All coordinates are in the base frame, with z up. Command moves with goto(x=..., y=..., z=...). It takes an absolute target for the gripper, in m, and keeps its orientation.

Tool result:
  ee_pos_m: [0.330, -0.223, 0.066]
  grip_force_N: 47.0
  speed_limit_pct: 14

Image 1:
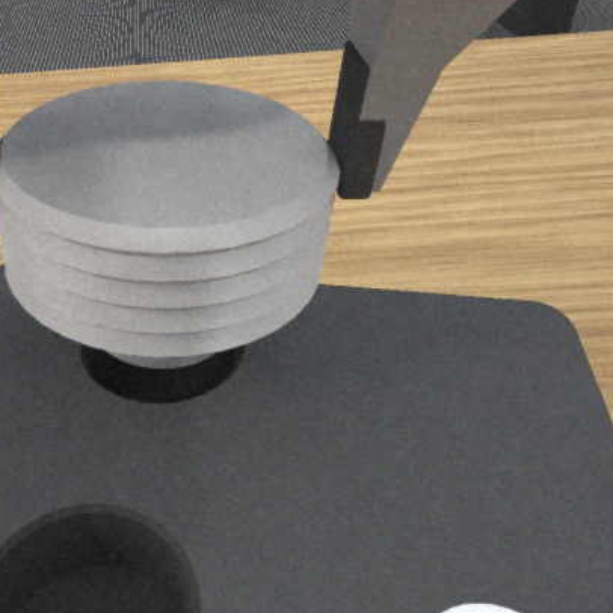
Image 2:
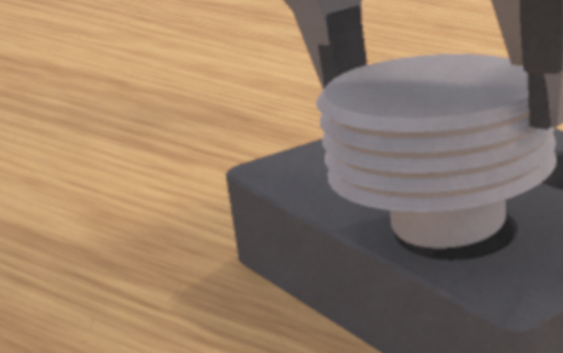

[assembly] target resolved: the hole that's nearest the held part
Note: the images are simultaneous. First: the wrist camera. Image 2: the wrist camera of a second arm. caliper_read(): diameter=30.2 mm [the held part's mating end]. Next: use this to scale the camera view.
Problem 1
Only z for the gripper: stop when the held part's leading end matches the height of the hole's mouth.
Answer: goto(x=0.330, y=-0.223, z=0.062)
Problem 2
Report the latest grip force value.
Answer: 47.0 N
